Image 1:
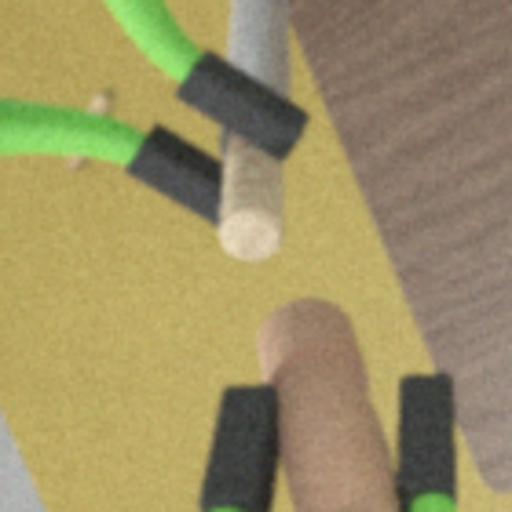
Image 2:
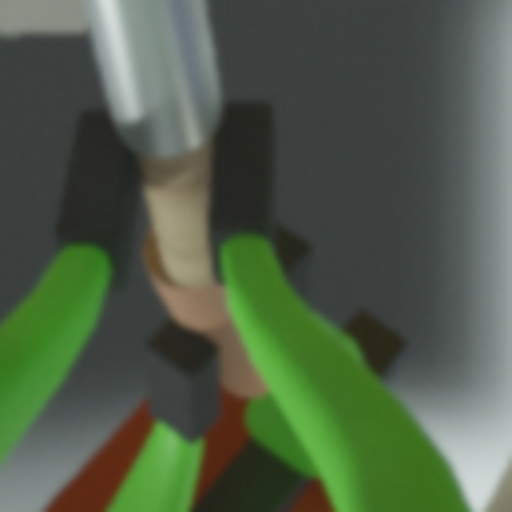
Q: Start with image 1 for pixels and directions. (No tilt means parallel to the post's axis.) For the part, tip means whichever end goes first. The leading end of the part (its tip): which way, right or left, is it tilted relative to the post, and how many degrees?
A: Left, 7°
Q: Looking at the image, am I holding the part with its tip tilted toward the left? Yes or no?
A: Yes
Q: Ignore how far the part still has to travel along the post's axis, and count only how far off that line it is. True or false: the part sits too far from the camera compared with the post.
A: True
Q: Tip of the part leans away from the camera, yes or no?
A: Yes
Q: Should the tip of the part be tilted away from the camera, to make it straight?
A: No
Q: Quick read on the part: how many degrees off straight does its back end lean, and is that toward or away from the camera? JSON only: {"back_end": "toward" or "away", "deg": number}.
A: {"back_end": "toward", "deg": 4}
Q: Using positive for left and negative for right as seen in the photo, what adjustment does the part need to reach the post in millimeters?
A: +7 mm
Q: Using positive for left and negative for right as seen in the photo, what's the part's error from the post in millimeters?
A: -7 mm
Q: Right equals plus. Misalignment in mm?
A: 7 mm
